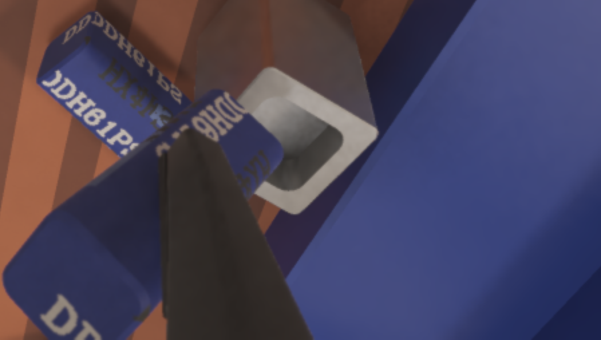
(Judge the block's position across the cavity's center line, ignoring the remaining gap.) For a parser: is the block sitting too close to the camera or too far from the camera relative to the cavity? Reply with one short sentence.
It is too close to the camera.
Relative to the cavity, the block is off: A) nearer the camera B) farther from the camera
A
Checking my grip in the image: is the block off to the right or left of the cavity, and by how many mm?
Left, 12.0 mm
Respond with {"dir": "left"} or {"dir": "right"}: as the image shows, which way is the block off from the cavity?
{"dir": "left"}
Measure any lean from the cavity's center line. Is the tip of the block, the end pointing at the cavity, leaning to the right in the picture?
Yes
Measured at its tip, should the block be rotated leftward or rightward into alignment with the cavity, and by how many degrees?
Leftward, 20°
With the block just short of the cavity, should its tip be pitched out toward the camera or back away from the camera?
Out toward the camera
